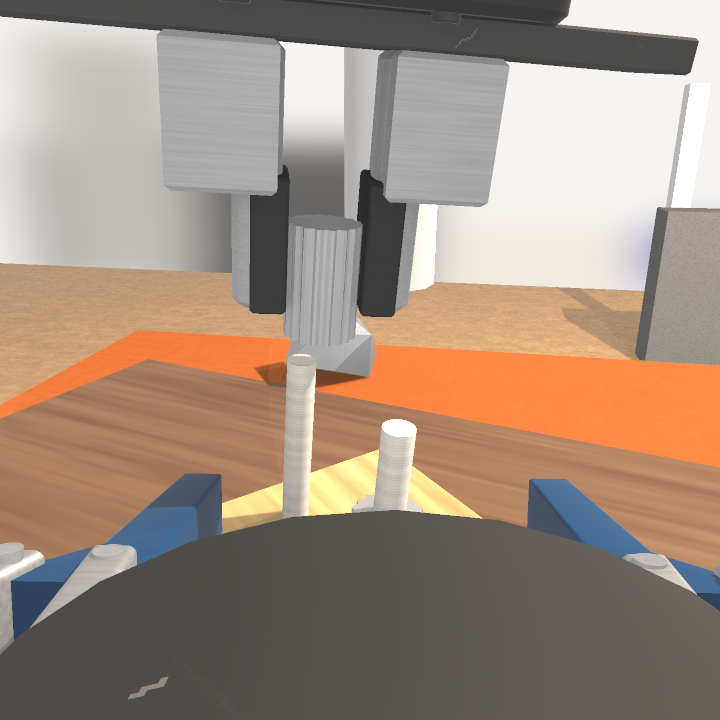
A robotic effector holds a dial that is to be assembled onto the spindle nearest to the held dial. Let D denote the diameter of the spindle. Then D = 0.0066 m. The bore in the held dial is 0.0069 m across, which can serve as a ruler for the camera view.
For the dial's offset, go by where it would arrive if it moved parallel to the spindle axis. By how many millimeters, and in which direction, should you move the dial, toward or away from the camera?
4.8 mm away from the camera
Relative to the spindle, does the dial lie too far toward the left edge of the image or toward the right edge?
It lies too far toward the right edge.
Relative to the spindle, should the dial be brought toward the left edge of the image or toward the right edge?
It should be brought toward the left edge.
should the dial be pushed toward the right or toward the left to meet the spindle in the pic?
toward the left
